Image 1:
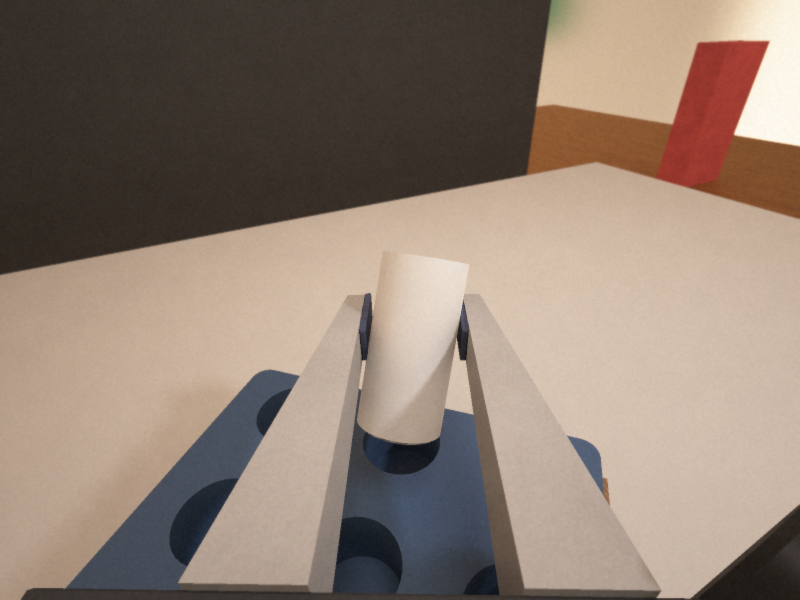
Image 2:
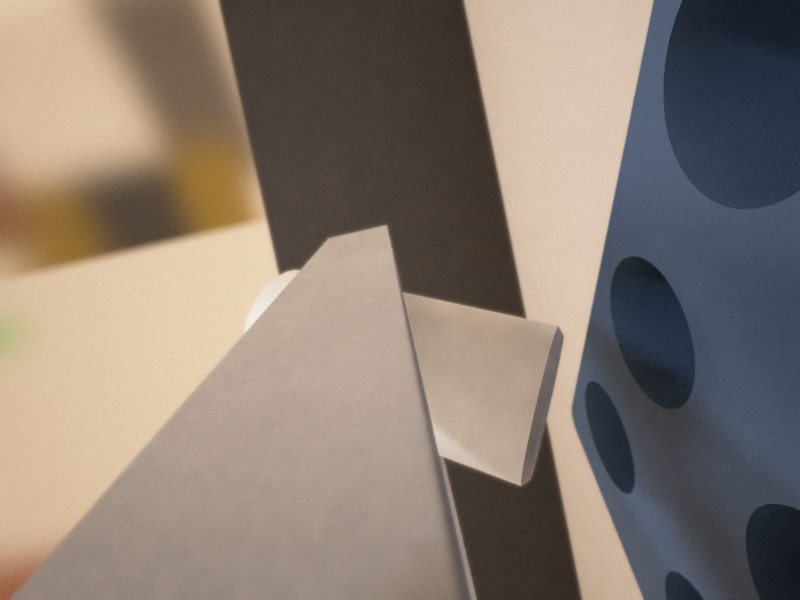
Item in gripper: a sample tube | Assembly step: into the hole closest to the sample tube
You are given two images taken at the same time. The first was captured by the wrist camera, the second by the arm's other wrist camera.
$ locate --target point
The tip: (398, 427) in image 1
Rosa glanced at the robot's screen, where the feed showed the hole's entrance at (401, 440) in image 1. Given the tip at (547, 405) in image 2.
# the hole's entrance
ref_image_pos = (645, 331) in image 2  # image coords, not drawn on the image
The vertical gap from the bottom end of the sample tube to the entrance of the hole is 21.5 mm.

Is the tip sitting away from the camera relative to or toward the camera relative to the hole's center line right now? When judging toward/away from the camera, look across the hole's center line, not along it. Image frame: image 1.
Toward

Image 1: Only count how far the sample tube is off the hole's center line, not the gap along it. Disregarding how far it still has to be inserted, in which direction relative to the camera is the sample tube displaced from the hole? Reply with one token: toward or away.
toward

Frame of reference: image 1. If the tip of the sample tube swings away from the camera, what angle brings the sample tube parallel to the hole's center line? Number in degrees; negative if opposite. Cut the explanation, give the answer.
28

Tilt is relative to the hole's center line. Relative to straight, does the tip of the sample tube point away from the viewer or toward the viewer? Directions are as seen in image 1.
toward

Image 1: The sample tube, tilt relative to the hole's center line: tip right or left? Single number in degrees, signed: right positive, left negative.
-11

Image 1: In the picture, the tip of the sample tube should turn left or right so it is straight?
right

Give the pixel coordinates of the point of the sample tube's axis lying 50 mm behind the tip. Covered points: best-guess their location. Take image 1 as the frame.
(425, 261)

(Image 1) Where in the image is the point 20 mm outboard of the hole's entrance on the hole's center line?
(400, 399)

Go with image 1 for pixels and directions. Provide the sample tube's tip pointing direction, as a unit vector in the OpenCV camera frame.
[-0.15, 0.98, 0.08]

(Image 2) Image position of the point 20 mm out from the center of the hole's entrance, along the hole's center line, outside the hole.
(532, 352)

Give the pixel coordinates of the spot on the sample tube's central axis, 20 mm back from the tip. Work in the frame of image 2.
(429, 371)

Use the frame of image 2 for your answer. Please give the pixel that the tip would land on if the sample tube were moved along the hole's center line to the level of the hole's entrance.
(690, 380)

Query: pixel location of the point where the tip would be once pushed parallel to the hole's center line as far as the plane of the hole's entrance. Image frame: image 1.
(399, 472)

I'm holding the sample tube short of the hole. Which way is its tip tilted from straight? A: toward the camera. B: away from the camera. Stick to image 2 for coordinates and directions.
A

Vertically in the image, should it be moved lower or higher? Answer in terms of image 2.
Higher

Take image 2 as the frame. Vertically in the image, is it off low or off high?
Low
